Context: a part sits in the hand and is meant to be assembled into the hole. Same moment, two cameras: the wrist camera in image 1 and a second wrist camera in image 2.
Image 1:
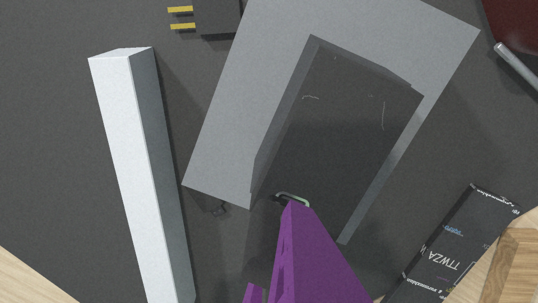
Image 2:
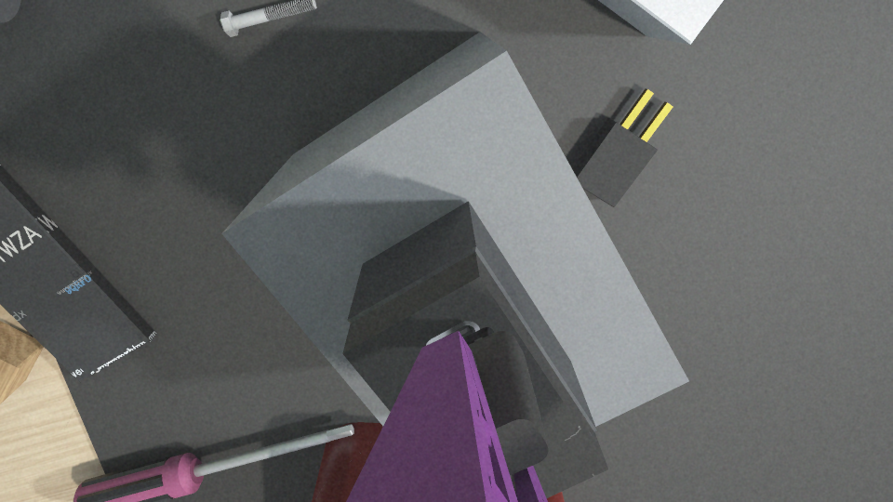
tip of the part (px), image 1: [281, 202]
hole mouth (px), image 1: [292, 201]
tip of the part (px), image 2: [470, 340]
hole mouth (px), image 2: [452, 340]
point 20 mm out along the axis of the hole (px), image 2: [457, 417]
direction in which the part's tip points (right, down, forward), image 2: [-0.02, -0.36, 0.93]
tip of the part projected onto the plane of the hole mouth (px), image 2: [469, 332]
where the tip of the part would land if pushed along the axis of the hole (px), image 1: [281, 197]
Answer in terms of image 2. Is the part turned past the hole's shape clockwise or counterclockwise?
clockwise
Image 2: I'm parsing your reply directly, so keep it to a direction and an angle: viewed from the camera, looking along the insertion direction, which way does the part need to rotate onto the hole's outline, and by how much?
counterclockwise 3°
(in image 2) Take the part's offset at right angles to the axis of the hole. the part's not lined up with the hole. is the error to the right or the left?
to the right
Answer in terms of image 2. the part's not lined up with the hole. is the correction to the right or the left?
to the left
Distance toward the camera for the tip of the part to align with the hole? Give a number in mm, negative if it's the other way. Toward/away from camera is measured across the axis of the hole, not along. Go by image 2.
-1.3
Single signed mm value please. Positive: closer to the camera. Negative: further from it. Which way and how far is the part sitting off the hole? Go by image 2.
1.3
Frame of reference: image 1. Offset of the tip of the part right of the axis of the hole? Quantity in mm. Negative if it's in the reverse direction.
-2.8
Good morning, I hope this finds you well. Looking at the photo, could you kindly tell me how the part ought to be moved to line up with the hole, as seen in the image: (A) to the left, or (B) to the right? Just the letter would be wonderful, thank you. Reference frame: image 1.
B
